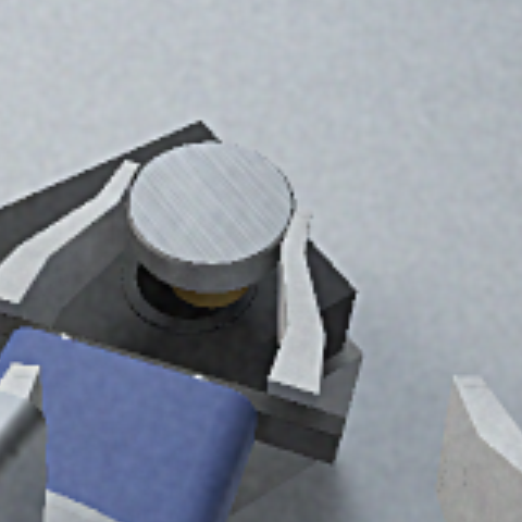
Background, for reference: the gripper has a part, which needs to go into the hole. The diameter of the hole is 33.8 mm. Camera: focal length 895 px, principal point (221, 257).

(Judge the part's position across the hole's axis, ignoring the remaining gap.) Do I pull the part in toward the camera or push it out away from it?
Push it out away from the camera, 3.9 mm.
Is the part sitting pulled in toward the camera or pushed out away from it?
Pulled in toward the camera, 3.9 mm.
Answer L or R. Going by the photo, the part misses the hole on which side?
R
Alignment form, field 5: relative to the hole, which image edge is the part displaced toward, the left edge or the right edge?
Right edge
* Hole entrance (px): (189, 274)
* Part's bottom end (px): (210, 273)
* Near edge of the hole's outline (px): (189, 319)
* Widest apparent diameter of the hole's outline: 107 px
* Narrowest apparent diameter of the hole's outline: 86 px
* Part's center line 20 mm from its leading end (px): (210, 231)
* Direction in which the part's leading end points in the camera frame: [-0.01, 0.62, 0.79]
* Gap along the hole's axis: 5.9 mm
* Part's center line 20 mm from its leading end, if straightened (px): (210, 231)
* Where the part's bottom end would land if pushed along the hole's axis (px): (210, 284)
